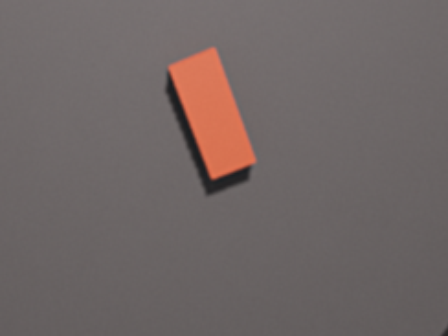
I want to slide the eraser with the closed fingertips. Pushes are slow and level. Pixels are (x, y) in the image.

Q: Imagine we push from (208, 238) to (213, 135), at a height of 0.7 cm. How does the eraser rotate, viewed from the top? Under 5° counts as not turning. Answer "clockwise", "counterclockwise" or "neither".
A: neither
